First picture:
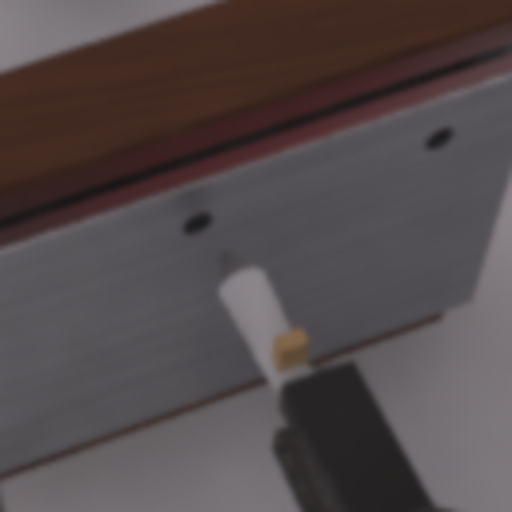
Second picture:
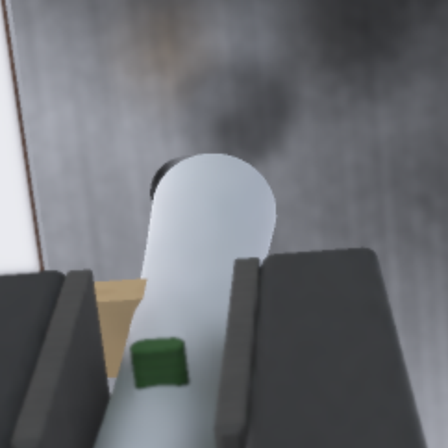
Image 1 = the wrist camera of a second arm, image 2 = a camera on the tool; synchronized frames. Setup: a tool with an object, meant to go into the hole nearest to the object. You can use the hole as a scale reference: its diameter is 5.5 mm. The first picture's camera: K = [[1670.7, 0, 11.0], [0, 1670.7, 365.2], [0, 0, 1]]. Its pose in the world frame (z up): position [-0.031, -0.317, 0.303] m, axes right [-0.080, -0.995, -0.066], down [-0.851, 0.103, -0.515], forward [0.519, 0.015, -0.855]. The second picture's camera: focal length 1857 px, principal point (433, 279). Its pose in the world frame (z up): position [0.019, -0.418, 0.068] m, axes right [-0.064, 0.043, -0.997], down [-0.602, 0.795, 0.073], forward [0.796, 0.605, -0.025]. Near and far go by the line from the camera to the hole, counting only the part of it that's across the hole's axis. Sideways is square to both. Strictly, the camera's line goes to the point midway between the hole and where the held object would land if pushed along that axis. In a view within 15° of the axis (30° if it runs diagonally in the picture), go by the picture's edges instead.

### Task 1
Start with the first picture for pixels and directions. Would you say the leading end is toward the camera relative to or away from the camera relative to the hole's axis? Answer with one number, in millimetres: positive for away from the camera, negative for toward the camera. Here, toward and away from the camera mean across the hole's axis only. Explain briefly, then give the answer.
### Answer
The first picture: leading end at (227, 255), hole at (197, 223)
The second picture: leading end at (220, 180), hole at (189, 193)
Let g be the gap along the axis, d the offset away from the first picture's camera, and s the offset to the right in the first picture
s ≈ 1.7 mm
In the first picture it looks 6.8 mm out along the axis: 0.85 g + 0.53 d = 6.8
In the second picture it looks 1.8 mm across the axis (right is positive): 0.81 d - 0.59 s = 1.8
Solving: g = 5.8 mm, d = 3.5 mm
Answer: 3.5
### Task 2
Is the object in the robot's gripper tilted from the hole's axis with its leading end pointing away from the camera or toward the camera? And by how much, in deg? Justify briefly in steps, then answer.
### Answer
If it were straight, the object would be seen about 60° from end-on
It's seen about 59° from end-on
Its tail end leans 60 - 59 = 1° toward the camera, so its leading end points away from the camera
Answer: Away, 1°
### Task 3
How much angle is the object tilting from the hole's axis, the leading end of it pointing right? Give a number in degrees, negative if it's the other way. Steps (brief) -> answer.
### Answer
Leading end at (227, 255)
20 mm back along its center line: (278, 352)
If it were straight, that would be at (280, 352)
The difference has a component of 2.2 px left
At about 6.48 px/mm, that's 2.2 / 6.48 = 0.3 mm
Its tail end leans asin(0.3 / 20) = 1° that way, so its leading end points right
Answer: 1
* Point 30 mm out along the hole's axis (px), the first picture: (277, 370)
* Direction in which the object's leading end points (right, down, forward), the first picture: [-0.33, -0.79, 0.51]
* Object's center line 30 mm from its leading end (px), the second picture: (182, 374)
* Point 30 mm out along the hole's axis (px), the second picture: (149, 368)
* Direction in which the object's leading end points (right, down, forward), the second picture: [-0.04, -0.38, 0.92]
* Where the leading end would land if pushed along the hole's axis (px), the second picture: (225, 153)
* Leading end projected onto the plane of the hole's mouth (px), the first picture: (212, 228)
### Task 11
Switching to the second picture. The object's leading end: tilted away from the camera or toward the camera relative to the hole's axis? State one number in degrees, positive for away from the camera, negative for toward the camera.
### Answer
-1
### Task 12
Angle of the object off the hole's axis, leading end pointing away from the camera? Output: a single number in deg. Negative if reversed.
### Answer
-1
